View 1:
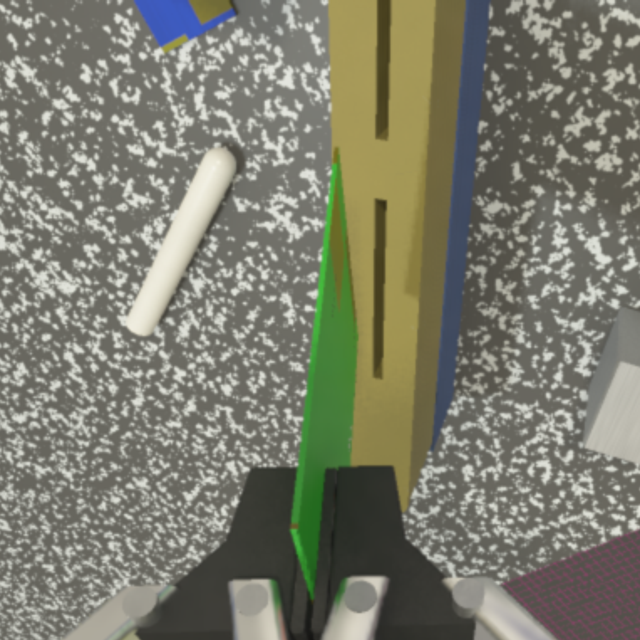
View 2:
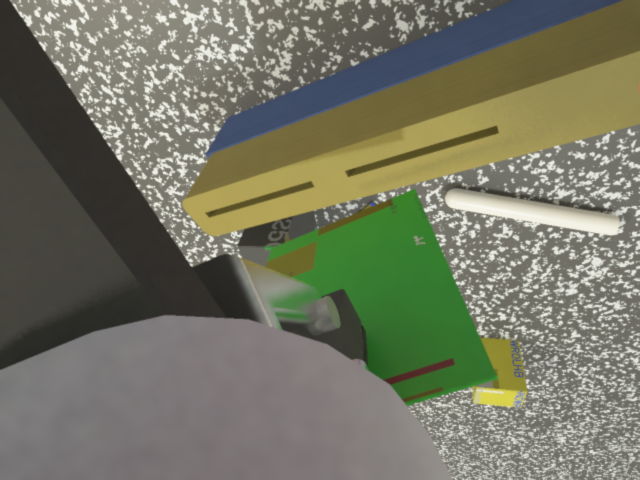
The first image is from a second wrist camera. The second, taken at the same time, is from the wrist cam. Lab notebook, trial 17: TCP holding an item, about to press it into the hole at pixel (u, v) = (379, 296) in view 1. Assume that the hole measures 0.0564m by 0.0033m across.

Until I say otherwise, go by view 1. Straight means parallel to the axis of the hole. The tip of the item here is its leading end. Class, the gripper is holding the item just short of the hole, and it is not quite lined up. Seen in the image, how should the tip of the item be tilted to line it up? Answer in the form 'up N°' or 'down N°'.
down 15.7°
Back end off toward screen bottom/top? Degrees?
Toward screen bottom, 15.7°
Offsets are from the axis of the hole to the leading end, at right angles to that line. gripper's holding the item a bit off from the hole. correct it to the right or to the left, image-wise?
to the left
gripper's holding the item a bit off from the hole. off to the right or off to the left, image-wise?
to the right
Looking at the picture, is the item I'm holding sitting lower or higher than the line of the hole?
higher
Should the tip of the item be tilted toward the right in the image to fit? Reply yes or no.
yes
